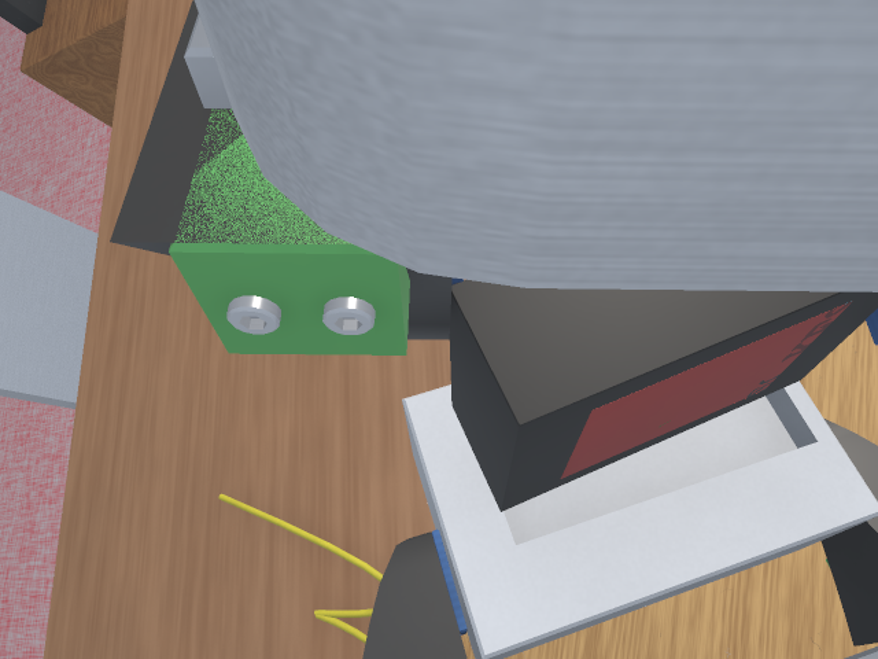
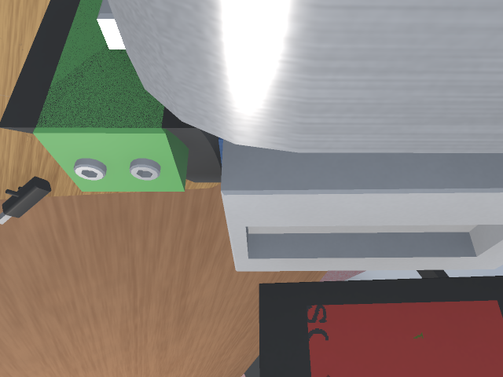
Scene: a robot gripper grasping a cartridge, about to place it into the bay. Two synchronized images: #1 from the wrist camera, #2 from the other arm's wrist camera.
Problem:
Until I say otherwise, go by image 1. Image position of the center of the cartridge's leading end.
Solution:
(627, 393)
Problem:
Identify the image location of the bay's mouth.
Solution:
(645, 438)
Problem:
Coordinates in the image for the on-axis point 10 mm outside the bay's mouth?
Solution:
(660, 418)
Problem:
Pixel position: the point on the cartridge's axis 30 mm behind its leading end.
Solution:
(676, 303)
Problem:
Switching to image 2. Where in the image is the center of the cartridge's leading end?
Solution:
(385, 290)
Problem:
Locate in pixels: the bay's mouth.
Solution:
(373, 243)
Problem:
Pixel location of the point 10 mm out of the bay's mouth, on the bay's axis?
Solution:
(380, 286)
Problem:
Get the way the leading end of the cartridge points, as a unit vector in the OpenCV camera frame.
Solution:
[-0.01, -0.87, 0.50]
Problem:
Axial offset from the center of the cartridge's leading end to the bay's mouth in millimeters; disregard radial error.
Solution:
9.4 mm
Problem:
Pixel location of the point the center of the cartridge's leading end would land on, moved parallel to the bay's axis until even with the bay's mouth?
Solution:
(378, 252)
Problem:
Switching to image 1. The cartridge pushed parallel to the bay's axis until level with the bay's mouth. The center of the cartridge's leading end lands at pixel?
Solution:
(615, 413)
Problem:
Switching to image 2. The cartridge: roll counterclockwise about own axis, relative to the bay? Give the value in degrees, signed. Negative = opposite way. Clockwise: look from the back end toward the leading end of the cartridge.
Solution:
5.1
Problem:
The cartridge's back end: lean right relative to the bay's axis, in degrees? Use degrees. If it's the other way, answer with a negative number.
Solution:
0.0
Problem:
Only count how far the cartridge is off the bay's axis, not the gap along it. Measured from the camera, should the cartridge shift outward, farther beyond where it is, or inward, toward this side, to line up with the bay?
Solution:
Inward
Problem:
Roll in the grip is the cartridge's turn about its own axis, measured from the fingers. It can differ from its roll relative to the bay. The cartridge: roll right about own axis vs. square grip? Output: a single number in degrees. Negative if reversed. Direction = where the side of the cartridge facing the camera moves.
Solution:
-23.3
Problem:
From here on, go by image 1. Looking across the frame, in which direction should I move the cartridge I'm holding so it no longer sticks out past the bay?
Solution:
To the right.
